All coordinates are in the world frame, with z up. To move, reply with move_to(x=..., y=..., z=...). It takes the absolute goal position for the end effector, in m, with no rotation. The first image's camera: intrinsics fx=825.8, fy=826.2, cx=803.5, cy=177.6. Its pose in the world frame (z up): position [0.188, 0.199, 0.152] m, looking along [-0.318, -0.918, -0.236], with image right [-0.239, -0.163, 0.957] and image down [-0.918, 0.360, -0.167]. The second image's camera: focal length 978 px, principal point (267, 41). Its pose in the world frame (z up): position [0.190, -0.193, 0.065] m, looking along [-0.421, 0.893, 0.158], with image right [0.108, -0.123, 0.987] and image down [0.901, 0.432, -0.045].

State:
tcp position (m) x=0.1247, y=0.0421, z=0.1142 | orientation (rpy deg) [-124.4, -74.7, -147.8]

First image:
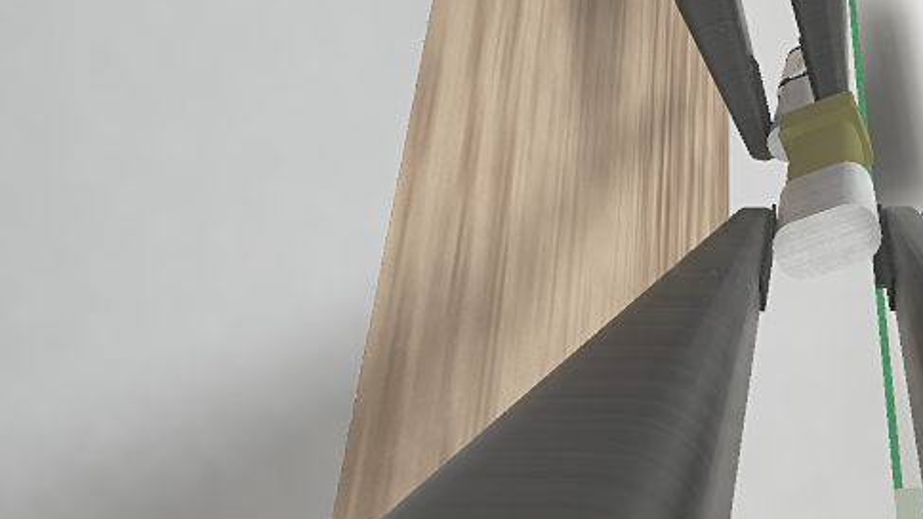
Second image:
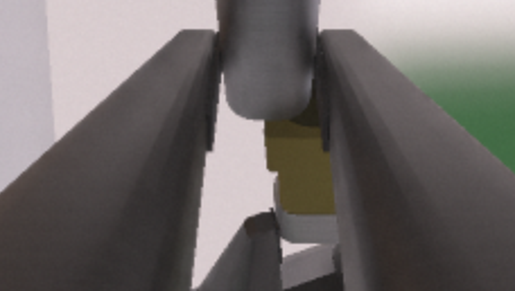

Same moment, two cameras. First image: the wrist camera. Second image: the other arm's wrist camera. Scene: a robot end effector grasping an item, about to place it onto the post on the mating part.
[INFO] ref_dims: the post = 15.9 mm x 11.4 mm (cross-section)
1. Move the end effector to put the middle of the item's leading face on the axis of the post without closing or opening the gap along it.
move_to(x=0.1231, y=0.0434, z=0.1041)
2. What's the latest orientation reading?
[-124.4, -74.7, -147.8]
